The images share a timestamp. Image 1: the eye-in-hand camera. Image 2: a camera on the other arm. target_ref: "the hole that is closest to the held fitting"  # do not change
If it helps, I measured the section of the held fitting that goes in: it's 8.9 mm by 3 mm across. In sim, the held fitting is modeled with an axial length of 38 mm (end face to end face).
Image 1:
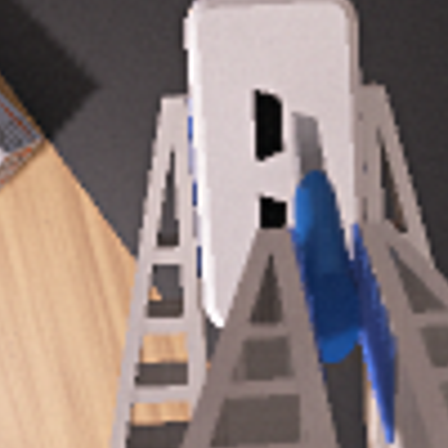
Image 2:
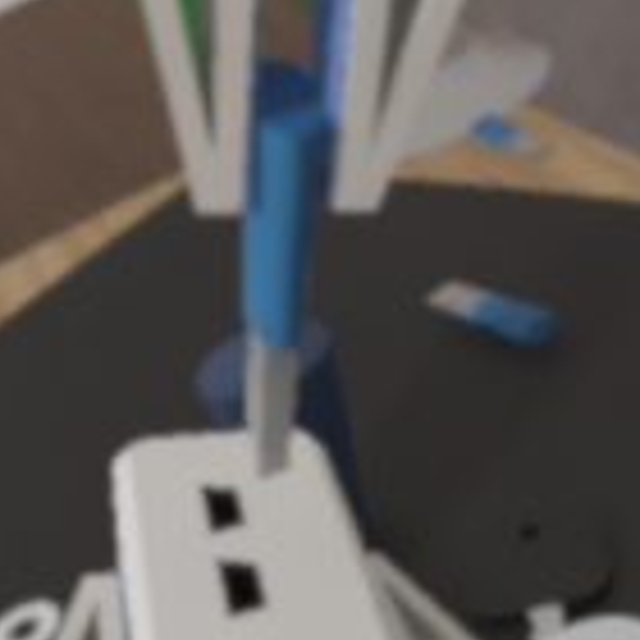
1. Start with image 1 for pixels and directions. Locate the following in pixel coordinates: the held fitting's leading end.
[304, 141]
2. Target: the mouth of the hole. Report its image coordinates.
[268, 125]
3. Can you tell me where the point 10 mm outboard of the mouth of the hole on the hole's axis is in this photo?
[271, 137]
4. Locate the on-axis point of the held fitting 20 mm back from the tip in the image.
[318, 224]
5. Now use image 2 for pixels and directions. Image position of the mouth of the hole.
[223, 507]
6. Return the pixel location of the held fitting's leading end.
[267, 446]
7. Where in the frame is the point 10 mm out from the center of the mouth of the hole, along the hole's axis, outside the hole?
[220, 414]
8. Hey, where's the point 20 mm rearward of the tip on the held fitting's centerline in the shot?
[276, 279]
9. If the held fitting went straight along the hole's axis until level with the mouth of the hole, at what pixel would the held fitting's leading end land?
[268, 510]
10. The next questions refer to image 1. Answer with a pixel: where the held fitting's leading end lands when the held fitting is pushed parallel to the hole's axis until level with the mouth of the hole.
[301, 132]
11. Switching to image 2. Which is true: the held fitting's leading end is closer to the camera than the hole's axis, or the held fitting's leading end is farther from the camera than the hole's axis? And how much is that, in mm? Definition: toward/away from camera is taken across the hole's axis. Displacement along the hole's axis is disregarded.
0.7 mm closer
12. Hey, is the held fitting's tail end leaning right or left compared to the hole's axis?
right
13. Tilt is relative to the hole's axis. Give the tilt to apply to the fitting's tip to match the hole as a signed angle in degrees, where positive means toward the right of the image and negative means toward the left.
+2°
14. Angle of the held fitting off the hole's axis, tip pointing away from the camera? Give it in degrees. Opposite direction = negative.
19
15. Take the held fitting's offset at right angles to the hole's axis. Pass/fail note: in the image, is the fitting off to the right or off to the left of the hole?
Off to the right
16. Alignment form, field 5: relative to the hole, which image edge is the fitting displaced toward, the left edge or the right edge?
Right edge
